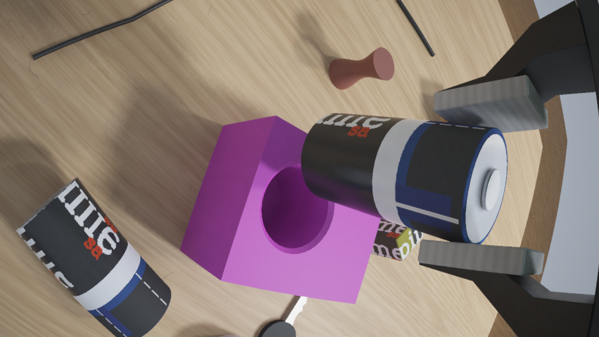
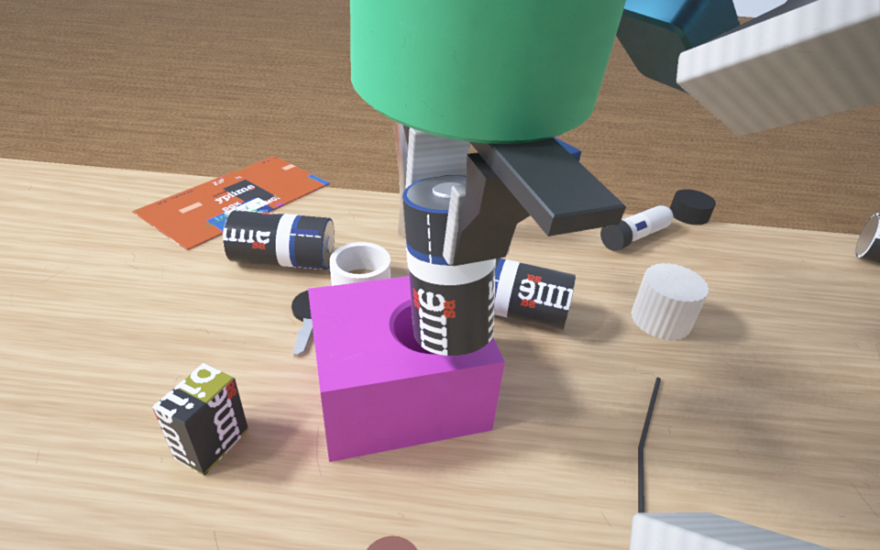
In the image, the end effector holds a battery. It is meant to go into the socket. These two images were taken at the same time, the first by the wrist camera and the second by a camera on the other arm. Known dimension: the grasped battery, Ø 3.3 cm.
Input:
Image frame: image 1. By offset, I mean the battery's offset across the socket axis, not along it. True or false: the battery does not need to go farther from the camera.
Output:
True
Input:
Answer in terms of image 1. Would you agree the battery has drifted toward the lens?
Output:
No
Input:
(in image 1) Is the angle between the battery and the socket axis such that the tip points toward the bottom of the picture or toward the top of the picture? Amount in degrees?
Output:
up, 8 degrees
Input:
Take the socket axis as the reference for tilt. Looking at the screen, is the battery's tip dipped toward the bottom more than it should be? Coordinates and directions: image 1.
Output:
No
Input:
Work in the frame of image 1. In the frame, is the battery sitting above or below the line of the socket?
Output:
Above
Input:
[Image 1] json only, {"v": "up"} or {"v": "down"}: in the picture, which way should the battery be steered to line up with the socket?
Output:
{"v": "down"}
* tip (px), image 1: (334, 156)
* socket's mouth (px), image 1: (300, 207)
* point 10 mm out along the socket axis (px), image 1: (316, 210)
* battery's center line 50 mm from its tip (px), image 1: (454, 181)
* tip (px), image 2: (453, 330)
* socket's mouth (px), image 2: (431, 323)
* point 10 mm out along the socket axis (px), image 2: (432, 306)
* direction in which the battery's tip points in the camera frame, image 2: [0.04, 0.85, 0.53]
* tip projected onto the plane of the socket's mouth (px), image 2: (451, 355)
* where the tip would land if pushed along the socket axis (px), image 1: (309, 156)
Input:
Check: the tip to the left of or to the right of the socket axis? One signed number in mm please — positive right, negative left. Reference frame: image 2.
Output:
9.7
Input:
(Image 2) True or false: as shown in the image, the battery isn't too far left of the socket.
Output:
True
